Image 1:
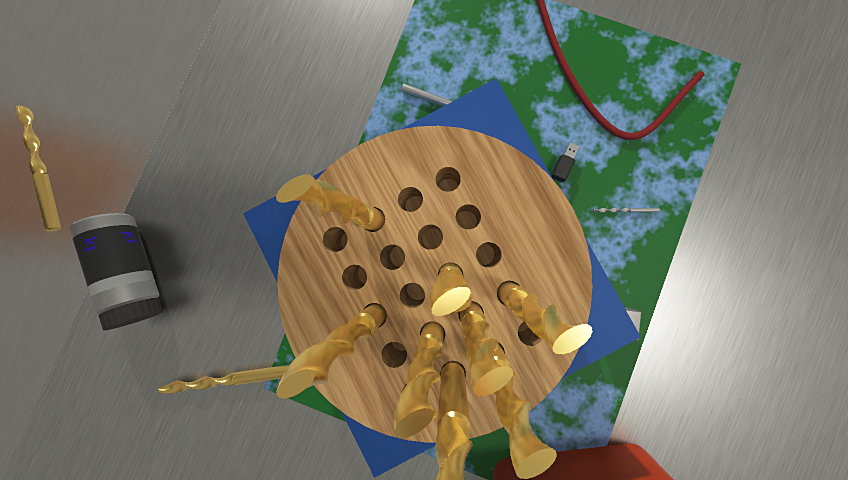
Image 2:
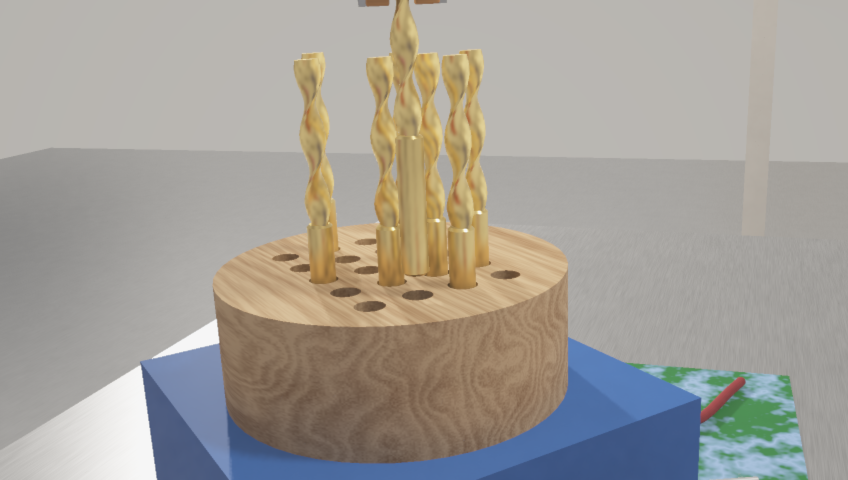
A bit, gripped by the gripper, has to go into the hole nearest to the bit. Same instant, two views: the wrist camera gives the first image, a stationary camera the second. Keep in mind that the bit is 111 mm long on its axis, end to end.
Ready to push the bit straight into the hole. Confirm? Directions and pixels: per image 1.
No. Shift the bit 2.3 mm away from the camera. Then push it straight in.
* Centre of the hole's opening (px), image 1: (453, 373)
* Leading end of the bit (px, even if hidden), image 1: (452, 374)
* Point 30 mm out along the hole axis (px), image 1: (453, 402)
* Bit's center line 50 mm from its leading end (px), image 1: (453, 430)
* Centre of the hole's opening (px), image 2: (417, 295)
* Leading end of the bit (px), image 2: (415, 273)
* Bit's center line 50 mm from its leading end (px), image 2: (409, 134)
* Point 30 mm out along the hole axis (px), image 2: (413, 213)
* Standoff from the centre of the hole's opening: 7.4 mm
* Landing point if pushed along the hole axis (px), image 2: (416, 293)
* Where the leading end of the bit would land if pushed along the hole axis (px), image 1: (452, 368)
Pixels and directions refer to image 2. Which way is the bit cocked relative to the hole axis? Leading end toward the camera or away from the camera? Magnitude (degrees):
Toward, 1.0 deg
